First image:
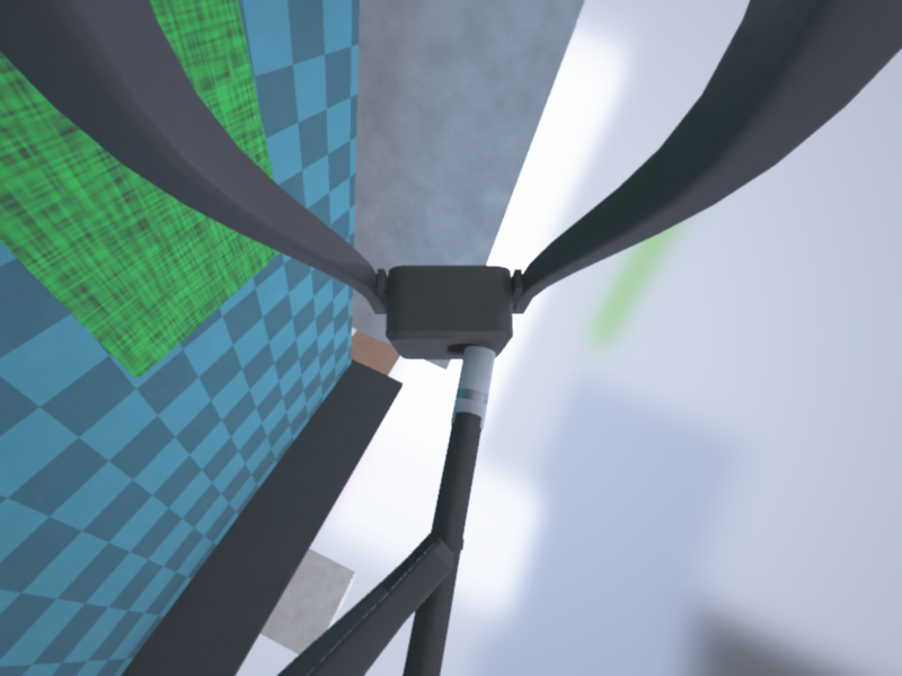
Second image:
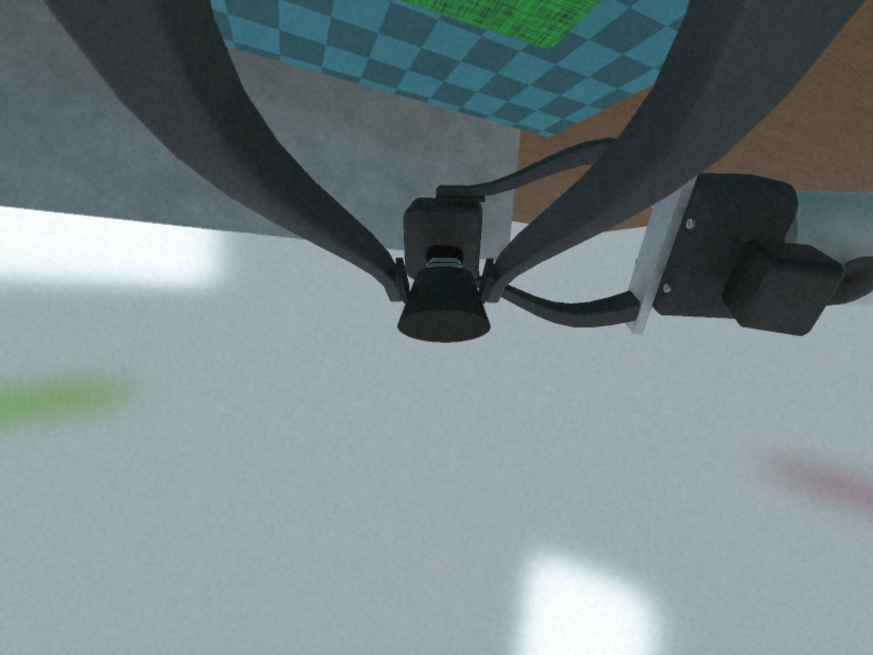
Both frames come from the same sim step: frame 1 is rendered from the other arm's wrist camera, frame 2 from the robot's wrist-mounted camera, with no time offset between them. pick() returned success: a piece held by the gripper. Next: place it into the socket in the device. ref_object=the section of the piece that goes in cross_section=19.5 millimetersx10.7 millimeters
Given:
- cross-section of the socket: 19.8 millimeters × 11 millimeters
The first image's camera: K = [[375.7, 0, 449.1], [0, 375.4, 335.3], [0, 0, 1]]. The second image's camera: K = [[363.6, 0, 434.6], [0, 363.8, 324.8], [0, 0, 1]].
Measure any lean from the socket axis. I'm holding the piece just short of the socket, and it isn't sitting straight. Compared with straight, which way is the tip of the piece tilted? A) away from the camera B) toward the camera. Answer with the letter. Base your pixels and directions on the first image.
A

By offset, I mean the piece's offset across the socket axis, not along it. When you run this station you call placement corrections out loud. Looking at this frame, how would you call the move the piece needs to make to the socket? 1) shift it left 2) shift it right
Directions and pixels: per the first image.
1

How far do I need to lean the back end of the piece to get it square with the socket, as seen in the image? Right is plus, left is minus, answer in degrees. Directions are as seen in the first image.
11°

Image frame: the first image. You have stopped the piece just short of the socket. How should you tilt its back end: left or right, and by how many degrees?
Right, 11°

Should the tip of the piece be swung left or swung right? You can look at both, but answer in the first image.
It should be swung left.
